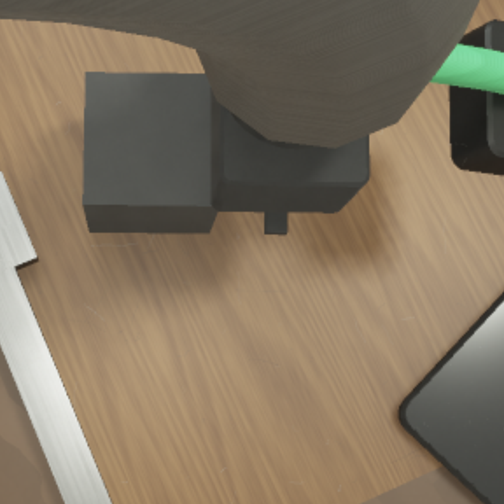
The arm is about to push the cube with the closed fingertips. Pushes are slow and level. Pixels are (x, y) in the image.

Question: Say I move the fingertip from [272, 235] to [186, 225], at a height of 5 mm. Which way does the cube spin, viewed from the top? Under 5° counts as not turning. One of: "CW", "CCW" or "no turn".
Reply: CW
